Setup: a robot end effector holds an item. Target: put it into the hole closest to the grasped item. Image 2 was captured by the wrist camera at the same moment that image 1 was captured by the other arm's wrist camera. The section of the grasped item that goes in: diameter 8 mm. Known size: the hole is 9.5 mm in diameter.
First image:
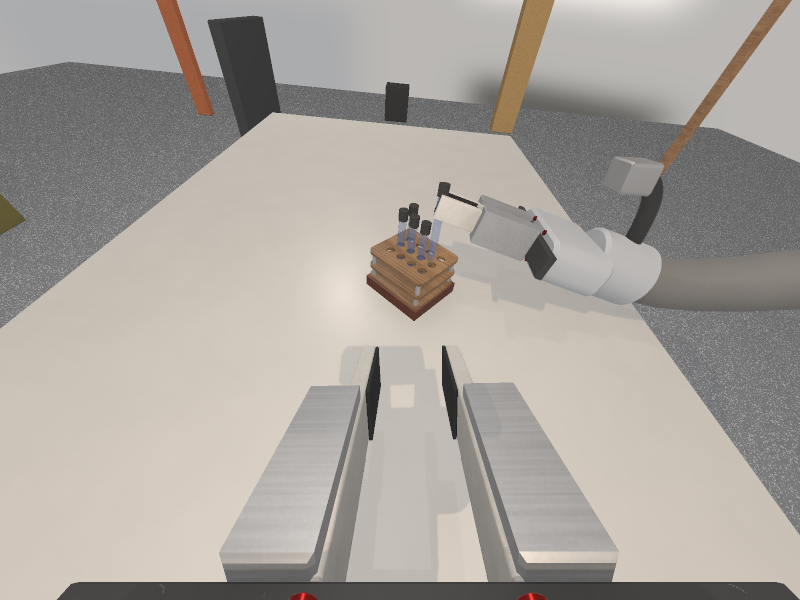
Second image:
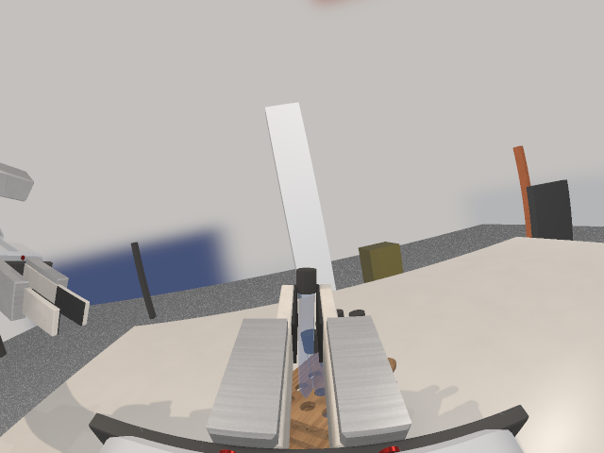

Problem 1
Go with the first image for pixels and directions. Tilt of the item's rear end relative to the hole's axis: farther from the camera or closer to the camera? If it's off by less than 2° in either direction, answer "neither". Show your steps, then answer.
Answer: Lower end at (430, 260)
50 mm back along its center line: (439, 213)
If it were straight, that would be at (438, 217)
The difference has a component of 5.2 px farther from the camera
At about 0.56 px/mm, that's 5.2 / 0.56 = 9.3 mm
Its rear end leans asin(9.3 / 50) = 11° that way, so its lower end points closer to the camera
Final answer: Farther
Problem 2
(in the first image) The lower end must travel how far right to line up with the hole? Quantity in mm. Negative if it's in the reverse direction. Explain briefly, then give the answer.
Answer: Lower end at (430, 260), hole at (431, 264)
Gap along the axis ≈ 5.3 mm
Pushed straight in, it lands at (429, 264)
Its miss has a component of 2.2 px left
Scale that way ≈ 0.96 px/mm
Offset = 2.2 / 0.96 = 2.3 mm
Final answer: 2.3
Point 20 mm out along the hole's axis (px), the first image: (434, 249)
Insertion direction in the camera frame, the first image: [-0.08, 0.70, 0.71]
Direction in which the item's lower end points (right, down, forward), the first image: [-0.11, 0.81, 0.57]
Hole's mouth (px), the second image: (307, 406)
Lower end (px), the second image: (305, 397)
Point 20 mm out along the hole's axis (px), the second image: (301, 379)
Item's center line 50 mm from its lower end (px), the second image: (306, 320)
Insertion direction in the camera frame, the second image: [0.19, 0.98, 0.06]
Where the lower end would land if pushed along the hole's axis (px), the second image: (307, 403)
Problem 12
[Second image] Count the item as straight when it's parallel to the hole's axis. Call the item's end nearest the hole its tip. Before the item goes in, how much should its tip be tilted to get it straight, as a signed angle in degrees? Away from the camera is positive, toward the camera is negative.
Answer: -2°
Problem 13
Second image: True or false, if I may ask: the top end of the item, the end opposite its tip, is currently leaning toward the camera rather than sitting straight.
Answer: True
